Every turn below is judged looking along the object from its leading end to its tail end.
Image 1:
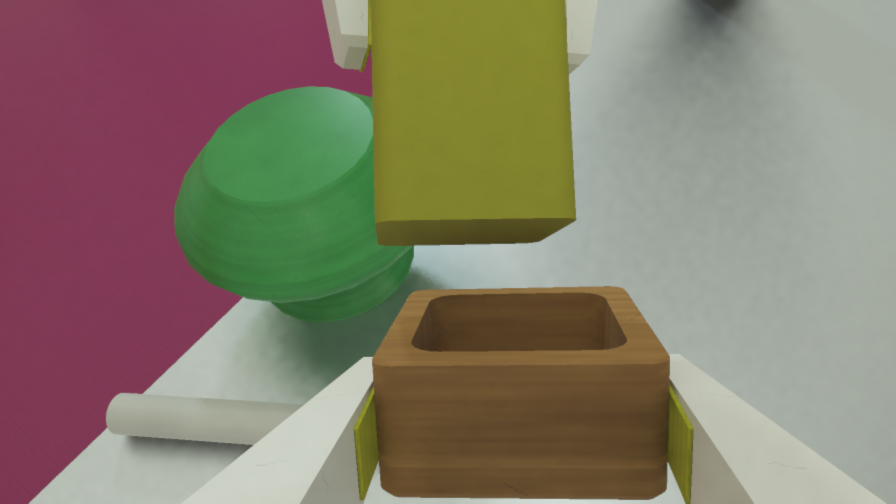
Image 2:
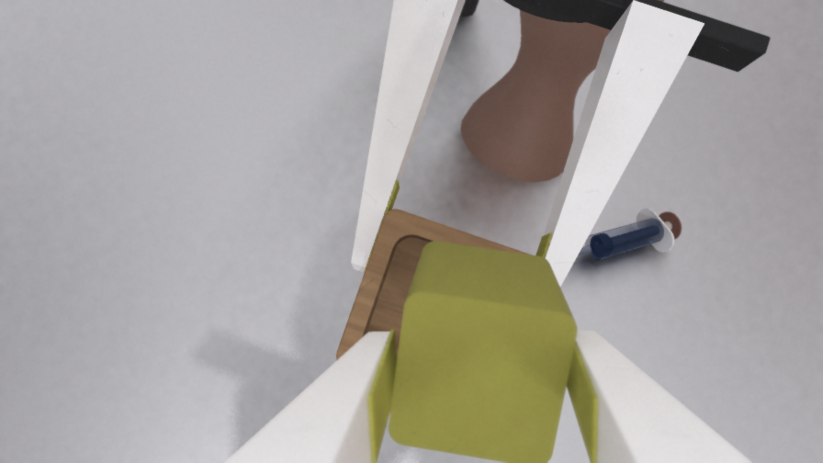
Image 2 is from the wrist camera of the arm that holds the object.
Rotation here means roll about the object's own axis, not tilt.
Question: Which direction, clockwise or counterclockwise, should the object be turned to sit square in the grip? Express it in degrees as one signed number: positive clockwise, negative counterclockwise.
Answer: 10

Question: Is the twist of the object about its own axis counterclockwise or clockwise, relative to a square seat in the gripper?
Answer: counterclockwise
